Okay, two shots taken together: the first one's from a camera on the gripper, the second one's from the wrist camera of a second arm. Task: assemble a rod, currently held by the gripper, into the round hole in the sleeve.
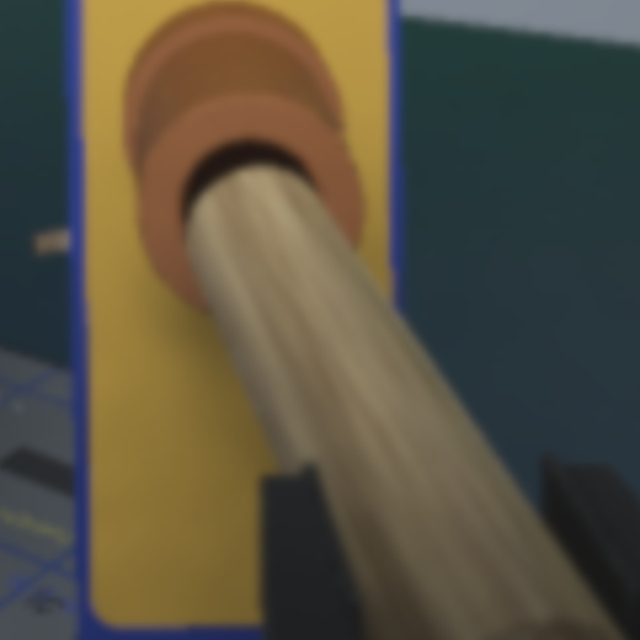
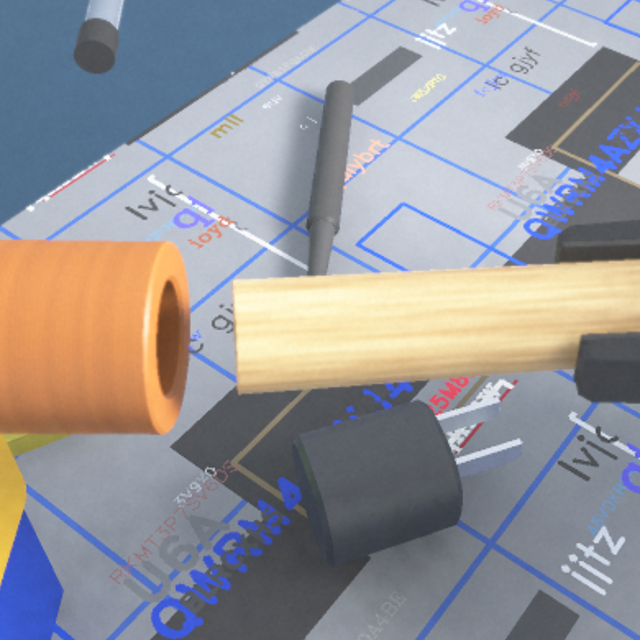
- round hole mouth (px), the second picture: (170, 337)
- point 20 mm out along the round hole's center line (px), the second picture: (327, 338)
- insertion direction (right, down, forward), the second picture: [-1.00, -0.01, -0.04]
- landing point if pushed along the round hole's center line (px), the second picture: (170, 336)
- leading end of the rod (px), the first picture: (256, 237)
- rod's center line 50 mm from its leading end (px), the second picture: (600, 314)
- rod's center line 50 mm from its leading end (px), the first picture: (438, 563)
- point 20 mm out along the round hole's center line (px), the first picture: (265, 283)
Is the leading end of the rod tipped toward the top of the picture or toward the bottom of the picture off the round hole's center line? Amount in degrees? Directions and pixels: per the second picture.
down, 4°
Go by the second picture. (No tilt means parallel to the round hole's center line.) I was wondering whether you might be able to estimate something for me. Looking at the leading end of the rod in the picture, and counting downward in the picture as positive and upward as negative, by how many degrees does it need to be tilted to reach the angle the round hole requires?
-4°
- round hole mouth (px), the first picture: (250, 210)
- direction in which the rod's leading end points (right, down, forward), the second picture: [-0.97, 0.05, -0.23]
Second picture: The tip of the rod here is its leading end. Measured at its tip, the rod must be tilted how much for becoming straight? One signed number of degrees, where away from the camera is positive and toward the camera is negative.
+11°
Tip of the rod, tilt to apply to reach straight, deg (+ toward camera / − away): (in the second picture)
-11°
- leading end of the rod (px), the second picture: (235, 337)
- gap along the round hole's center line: 8.2 mm
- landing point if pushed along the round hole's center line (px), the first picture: (250, 209)
